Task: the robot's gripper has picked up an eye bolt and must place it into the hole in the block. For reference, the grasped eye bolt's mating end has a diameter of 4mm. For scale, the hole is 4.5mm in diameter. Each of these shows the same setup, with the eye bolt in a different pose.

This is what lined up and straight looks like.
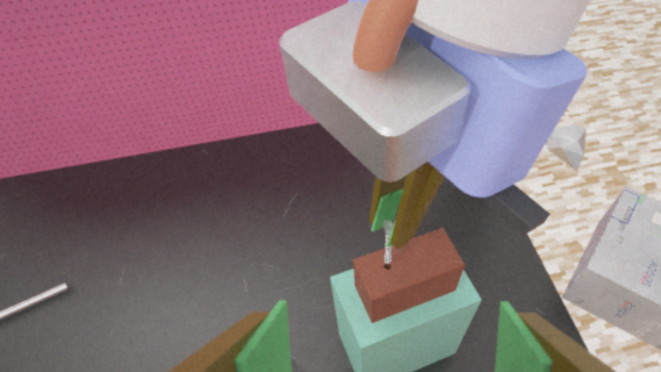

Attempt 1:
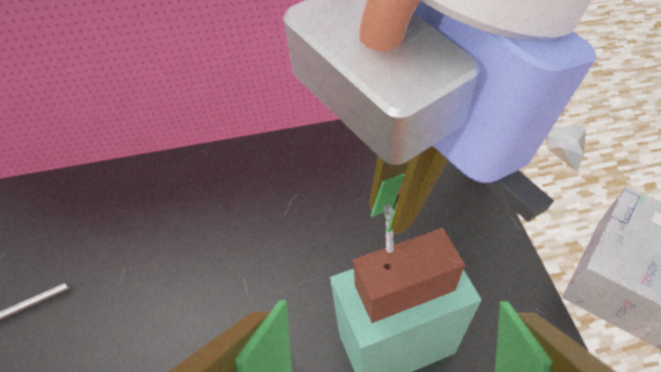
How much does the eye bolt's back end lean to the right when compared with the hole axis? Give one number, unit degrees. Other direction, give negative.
-2
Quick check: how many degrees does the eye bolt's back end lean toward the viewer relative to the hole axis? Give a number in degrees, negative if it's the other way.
-3

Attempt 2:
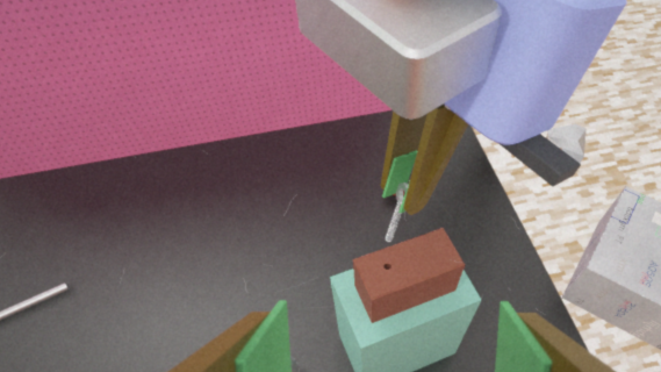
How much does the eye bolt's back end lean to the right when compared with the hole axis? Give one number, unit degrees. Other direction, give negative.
12
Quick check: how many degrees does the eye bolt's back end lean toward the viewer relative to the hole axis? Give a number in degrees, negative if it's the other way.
-13
